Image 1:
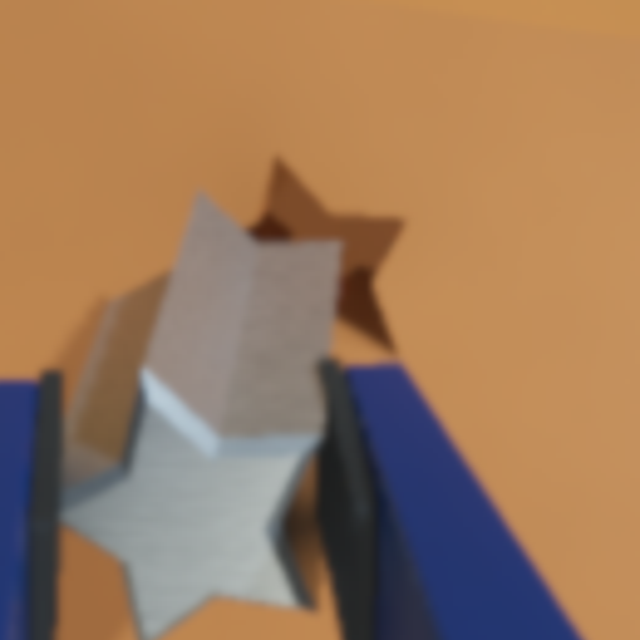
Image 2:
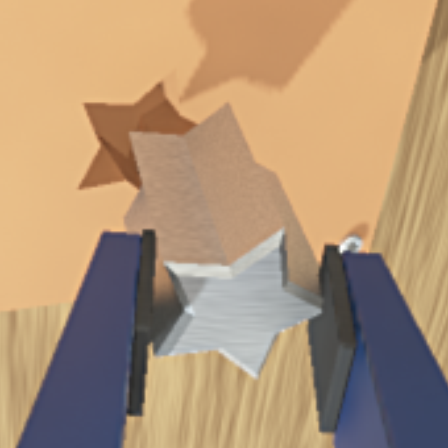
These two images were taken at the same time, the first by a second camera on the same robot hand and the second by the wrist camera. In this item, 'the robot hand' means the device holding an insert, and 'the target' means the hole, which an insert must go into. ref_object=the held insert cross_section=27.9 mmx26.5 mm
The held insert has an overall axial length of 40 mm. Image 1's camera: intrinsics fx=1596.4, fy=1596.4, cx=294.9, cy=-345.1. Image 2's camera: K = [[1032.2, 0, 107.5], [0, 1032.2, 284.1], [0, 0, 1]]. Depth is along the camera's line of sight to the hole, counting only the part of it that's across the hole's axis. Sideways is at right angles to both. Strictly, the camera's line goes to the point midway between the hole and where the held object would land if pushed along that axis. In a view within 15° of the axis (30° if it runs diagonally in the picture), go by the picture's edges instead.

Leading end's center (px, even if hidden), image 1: [237, 302]
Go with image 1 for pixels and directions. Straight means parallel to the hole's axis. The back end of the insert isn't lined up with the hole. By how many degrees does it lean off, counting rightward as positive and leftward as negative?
+10°
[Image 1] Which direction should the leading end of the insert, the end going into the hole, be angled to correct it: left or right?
right
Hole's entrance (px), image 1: [306, 270]
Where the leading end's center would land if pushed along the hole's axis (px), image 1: [265, 259]
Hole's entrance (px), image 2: [143, 142]
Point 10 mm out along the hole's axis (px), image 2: [162, 169]
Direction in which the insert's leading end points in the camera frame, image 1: [0.07, -0.10, 0.99]
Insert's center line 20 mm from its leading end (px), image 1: [216, 400]
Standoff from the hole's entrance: 10.8 mm
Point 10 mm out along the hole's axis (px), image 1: [283, 310]
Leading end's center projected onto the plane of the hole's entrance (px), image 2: [170, 141]
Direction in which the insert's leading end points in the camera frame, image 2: [-0.11, -0.60, 0.79]
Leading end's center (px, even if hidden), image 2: [192, 171]
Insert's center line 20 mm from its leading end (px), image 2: [214, 235]
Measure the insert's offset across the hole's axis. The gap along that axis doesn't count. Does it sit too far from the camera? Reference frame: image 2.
Yes.
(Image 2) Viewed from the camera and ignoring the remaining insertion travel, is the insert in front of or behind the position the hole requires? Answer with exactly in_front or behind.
behind
